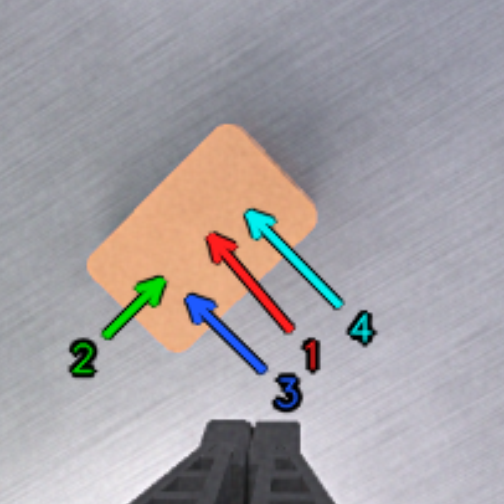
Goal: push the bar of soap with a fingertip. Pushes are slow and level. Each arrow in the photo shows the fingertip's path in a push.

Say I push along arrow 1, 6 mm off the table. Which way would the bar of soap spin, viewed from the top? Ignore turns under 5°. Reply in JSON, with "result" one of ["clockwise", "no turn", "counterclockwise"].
{"result": "no turn"}
